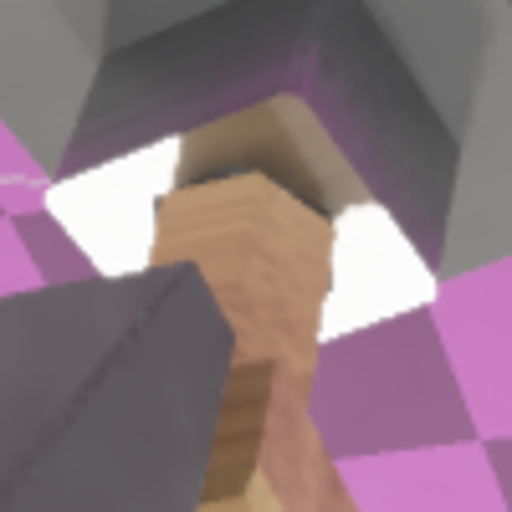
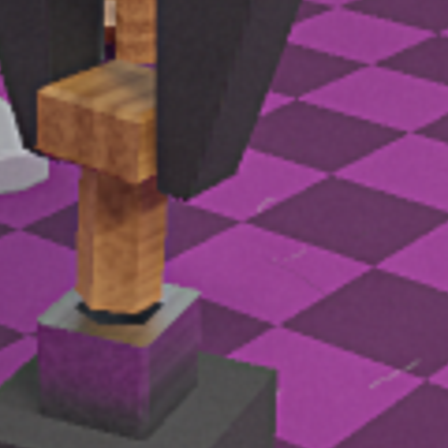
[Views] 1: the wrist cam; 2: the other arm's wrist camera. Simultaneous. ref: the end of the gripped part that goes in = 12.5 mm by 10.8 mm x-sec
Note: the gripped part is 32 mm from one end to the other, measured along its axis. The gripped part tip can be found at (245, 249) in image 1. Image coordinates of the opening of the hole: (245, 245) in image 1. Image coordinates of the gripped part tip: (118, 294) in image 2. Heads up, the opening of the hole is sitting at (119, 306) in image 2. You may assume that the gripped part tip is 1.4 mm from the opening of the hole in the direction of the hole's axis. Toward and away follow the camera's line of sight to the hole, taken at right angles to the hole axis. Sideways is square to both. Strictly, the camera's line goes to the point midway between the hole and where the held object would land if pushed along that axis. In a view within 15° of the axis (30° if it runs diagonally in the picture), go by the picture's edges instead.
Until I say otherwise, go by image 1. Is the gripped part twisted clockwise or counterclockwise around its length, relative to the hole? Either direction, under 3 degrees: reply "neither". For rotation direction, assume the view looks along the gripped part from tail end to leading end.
Clockwise
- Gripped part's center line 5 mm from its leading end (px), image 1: (235, 299)
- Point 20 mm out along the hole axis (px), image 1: (184, 458)
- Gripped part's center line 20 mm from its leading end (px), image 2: (124, 165)
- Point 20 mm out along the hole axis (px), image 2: (120, 177)
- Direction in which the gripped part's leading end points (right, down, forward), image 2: [-0.07, 0.91, 0.42]
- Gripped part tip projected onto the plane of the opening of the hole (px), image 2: (118, 303)
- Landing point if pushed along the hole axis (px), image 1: (249, 235)
